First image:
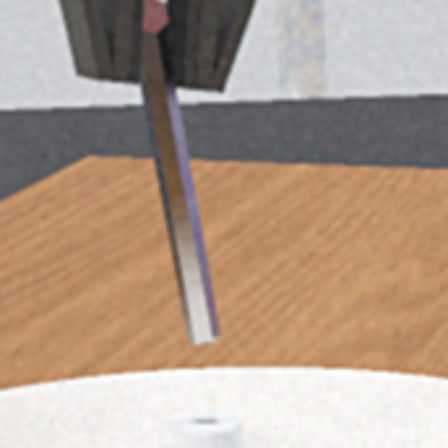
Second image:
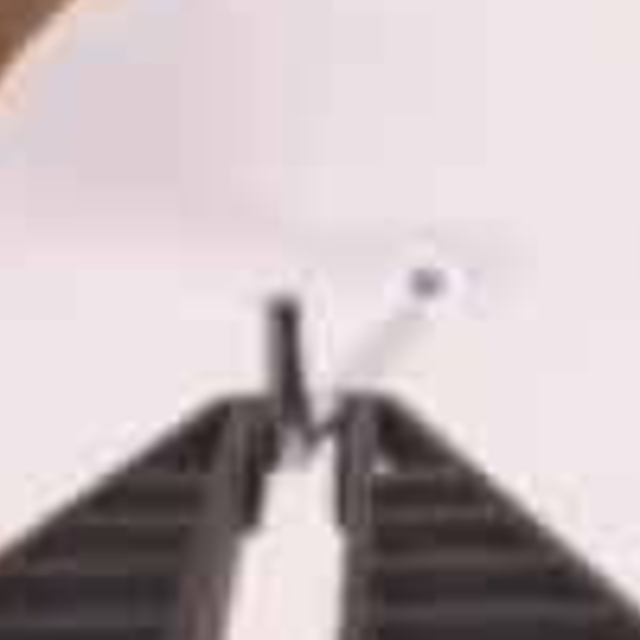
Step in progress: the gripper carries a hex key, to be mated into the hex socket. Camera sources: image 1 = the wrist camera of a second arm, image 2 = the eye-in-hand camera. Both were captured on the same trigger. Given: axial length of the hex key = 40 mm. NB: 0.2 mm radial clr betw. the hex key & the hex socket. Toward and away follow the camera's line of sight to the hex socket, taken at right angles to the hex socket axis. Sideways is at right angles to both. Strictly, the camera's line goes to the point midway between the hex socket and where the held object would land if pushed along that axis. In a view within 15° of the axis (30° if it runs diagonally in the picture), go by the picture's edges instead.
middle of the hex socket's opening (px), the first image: (205, 419)
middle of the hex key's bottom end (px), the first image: (204, 339)
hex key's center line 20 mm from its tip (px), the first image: (173, 171)
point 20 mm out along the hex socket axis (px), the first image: (195, 254)
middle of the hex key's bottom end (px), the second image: (412, 320)
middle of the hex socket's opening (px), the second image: (425, 283)
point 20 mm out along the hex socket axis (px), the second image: (398, 338)
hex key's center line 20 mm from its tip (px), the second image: (353, 380)
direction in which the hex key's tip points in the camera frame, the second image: [0.29, -0.34, 0.89]
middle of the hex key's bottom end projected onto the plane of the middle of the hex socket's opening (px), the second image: (426, 293)
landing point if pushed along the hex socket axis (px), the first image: (209, 421)
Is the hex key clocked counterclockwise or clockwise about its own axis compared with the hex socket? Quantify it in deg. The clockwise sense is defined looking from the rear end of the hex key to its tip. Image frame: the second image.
Unclear from this view: somewhere between 16° clockwise and 25° counterclockwise. I'd look again from closer, or from another side.
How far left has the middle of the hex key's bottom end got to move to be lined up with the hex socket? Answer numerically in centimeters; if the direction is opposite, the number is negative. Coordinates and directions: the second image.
0.05
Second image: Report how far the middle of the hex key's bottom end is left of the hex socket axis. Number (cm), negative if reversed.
-0.05
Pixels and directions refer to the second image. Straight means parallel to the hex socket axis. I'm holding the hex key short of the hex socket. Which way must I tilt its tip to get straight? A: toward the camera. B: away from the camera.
B
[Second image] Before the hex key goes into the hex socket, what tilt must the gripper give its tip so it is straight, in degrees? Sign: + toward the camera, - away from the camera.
-4°
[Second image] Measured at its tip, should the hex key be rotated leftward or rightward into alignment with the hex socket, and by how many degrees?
Leftward, 7°
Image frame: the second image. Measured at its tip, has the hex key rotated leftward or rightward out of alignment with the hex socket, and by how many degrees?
Rightward, 7°
